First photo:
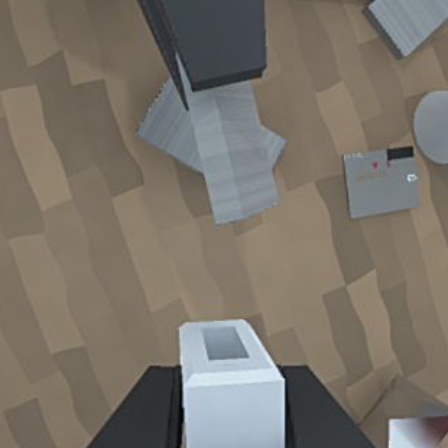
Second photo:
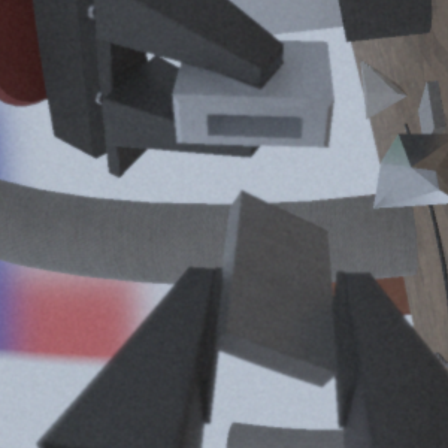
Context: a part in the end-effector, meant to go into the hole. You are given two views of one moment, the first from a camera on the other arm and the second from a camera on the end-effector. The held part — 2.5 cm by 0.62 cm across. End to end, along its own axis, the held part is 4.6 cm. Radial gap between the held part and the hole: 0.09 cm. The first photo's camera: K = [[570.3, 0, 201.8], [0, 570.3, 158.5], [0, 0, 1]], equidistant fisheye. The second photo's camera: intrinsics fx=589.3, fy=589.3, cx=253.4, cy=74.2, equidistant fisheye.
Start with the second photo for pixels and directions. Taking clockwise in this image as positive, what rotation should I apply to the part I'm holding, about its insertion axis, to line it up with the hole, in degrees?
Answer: -28°
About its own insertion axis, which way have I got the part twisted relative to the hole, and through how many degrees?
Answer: Clockwise, through 28 degrees.
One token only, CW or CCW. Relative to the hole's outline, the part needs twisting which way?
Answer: CCW
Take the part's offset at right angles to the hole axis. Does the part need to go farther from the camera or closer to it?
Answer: Closer to the camera, by 7.8 mm.
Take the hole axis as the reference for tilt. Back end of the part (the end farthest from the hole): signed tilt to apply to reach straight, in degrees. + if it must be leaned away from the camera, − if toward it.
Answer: 11°
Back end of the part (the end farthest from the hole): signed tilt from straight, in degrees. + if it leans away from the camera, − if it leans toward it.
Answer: -11°
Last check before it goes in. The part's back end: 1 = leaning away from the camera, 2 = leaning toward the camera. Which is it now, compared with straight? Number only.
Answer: 2
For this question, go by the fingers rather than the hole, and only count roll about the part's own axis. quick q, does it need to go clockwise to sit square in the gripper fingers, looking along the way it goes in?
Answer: no
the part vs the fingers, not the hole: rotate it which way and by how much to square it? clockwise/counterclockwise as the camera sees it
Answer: counterclockwise, 28°
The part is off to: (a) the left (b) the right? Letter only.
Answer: b
